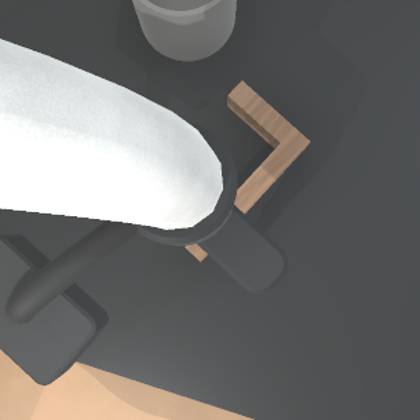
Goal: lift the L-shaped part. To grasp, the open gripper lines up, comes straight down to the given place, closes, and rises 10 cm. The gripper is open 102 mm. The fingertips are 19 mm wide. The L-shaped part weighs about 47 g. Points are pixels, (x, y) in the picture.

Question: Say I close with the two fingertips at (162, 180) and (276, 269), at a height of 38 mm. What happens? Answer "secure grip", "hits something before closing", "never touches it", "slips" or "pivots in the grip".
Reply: never touches it
